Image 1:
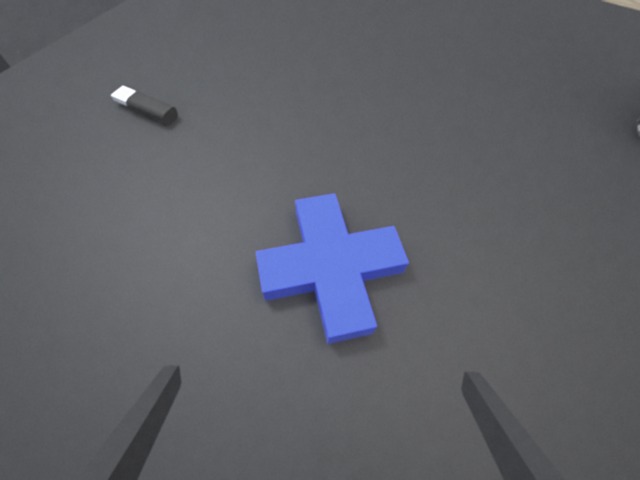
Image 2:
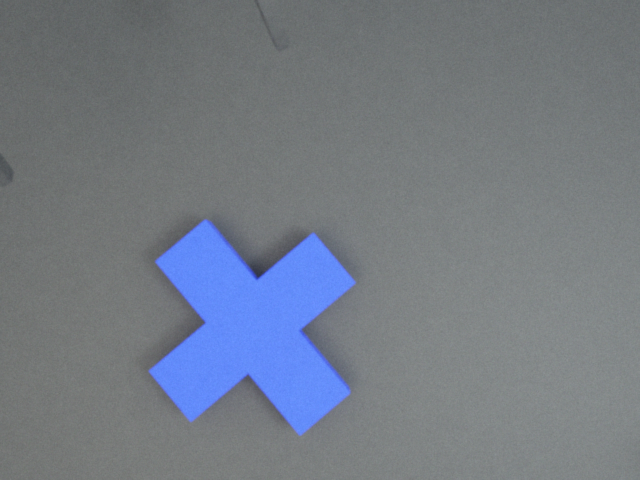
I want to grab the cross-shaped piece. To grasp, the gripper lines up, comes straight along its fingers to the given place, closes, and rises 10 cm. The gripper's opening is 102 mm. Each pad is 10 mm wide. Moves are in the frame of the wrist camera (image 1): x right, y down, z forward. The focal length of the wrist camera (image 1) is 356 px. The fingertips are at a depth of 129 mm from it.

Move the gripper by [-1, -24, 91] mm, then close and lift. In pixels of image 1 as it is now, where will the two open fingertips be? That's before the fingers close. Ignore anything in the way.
[237, 278] and [402, 283]

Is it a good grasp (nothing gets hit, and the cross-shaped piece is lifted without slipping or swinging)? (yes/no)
no

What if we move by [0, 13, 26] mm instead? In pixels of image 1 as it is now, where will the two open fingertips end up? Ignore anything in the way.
[204, 380] and [438, 385]

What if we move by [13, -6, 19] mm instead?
[230, 341] and [474, 346]

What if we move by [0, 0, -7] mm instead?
[171, 382] and [471, 388]

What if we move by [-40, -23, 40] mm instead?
[128, 292] and [345, 297]

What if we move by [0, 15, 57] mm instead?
[223, 361] and [418, 365]

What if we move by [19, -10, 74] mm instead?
[265, 307] and [445, 311]

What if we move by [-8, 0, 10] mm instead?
[169, 364] and [431, 369]
